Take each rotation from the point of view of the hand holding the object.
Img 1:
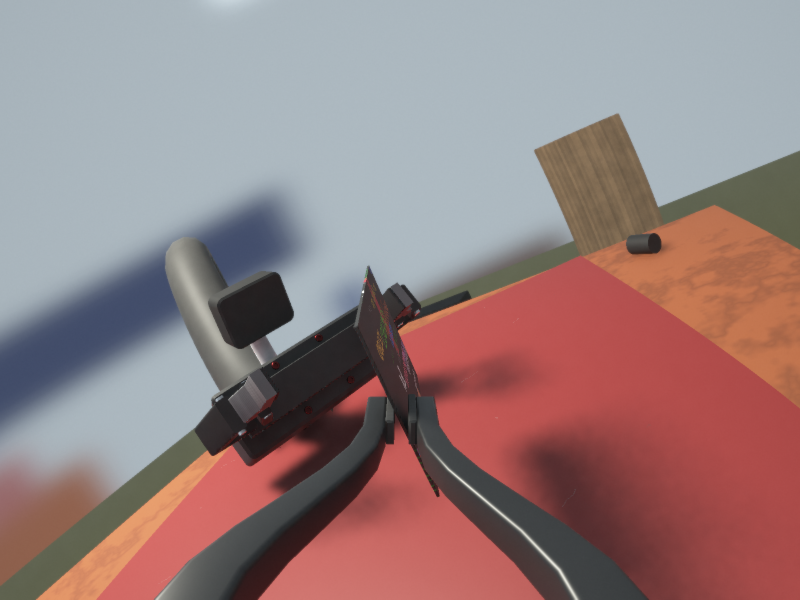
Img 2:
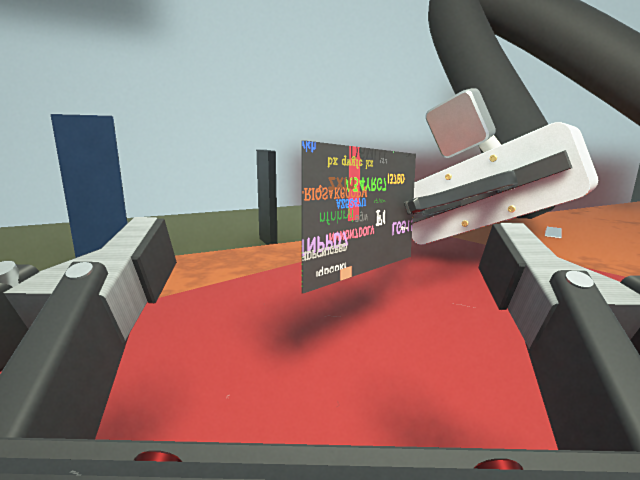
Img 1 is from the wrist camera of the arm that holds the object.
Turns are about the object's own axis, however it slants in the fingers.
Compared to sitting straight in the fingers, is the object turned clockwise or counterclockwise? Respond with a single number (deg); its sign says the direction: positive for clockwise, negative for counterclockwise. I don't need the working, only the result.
-22

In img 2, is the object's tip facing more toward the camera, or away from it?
toward
